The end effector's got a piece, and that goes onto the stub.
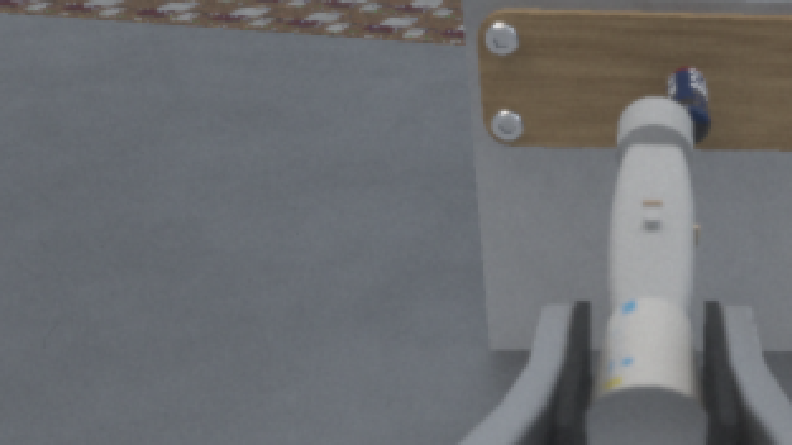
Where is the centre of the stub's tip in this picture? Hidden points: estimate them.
(689, 126)

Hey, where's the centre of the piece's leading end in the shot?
(655, 128)

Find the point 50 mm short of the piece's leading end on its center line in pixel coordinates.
(650, 306)

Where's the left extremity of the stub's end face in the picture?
(672, 126)

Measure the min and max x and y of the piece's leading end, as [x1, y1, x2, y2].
[618, 96, 692, 158]

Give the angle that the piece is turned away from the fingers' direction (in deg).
19 degrees

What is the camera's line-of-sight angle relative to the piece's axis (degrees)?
33 degrees

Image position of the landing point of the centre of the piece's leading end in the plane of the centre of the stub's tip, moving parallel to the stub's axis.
(655, 125)

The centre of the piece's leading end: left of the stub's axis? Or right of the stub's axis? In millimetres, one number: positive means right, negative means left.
-6.5

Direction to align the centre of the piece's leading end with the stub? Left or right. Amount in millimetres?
Right, 6.5 mm

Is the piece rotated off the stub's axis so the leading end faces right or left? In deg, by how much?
Right, 1 degree

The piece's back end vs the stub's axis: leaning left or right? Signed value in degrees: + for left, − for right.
1

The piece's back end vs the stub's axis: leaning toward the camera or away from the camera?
Away

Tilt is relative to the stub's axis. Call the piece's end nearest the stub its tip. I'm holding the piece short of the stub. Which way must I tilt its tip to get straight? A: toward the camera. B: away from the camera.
B
